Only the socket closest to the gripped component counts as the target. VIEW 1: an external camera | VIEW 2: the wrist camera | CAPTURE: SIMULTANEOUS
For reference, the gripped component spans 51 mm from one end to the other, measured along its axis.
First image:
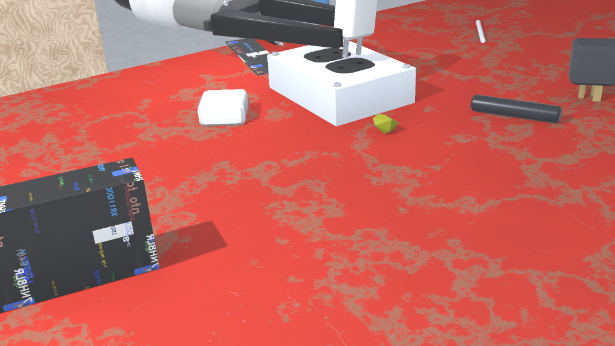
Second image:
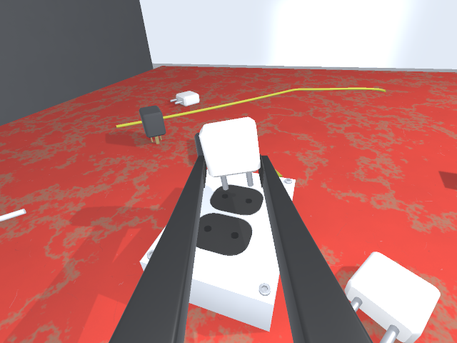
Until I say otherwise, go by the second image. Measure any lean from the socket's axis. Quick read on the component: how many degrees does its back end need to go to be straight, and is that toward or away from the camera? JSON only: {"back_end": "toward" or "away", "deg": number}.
{"back_end": "toward", "deg": 2}
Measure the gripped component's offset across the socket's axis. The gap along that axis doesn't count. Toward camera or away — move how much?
2.7 mm toward the camera.
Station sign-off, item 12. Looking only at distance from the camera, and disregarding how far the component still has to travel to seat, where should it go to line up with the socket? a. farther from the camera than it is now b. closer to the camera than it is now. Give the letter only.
b
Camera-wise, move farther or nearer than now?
Nearer
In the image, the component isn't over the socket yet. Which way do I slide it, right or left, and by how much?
Left, 1.4 mm
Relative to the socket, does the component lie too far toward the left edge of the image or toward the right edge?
It lies too far toward the right edge.
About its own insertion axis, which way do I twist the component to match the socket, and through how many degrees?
Clockwise, through 19 degrees.
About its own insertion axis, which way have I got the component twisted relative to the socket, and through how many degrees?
Counterclockwise, through 19 degrees.
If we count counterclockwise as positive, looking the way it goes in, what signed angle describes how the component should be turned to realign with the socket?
-19°
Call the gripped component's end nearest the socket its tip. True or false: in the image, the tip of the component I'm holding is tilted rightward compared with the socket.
True
